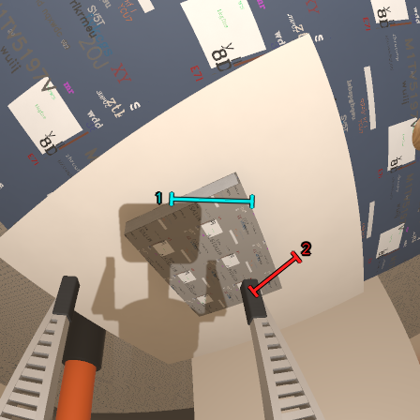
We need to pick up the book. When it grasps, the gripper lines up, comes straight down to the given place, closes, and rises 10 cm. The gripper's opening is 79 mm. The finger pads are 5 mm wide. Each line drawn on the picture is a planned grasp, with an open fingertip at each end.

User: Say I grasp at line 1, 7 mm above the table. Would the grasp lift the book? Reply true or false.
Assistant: false
